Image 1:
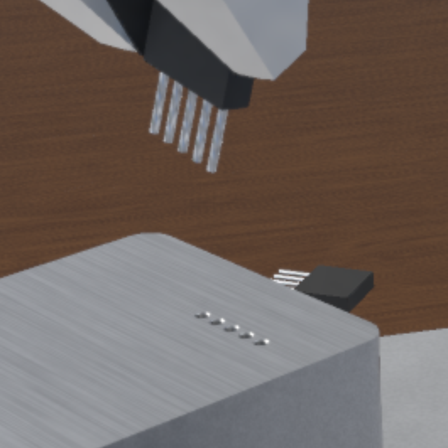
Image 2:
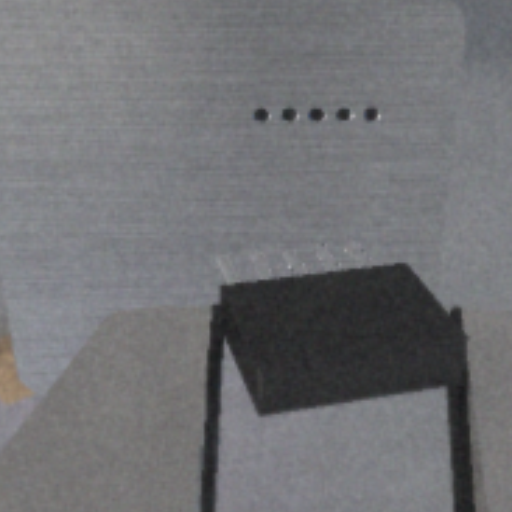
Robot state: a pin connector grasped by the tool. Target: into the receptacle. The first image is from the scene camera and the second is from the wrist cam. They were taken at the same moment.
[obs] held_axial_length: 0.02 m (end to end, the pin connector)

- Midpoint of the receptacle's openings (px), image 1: (231, 328)
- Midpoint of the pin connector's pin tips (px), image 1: (182, 150)
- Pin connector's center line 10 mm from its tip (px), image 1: (198, 62)
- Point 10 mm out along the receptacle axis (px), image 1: (225, 242)
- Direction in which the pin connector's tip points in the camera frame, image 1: [-0.21, 0.91, 0.37]
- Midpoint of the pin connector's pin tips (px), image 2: (288, 252)
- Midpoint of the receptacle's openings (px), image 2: (317, 115)
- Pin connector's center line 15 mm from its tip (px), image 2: (344, 342)
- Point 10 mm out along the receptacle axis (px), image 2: (328, 167)
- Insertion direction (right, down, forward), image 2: [-0.14, -0.56, 0.82]
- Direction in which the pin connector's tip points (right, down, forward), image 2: [-0.32, -0.41, 0.85]
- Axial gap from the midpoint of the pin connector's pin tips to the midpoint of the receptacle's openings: 19.9 mm
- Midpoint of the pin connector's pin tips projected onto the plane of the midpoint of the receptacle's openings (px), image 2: (273, 135)
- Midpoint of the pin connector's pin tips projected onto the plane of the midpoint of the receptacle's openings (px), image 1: (193, 323)
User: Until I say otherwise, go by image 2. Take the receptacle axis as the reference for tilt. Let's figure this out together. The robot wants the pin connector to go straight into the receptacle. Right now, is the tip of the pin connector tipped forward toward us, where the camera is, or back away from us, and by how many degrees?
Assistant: Back away from us, 7 degrees.
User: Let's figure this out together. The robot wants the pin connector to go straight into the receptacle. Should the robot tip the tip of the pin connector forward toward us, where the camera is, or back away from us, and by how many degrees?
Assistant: Forward toward us, 7 degrees.
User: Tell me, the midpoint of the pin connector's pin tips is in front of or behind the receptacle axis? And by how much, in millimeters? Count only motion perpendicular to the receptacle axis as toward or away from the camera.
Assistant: Behind, 1.3 mm
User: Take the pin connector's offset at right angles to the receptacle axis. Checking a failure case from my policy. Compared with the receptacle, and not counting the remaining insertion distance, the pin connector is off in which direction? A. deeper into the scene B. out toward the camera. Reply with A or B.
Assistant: A
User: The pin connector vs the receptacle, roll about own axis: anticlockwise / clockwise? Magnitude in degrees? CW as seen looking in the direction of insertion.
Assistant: 0°
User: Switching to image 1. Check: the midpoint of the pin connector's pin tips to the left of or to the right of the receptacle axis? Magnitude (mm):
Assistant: Left, 3.9 mm
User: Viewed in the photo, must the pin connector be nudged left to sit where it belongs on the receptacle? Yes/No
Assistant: No
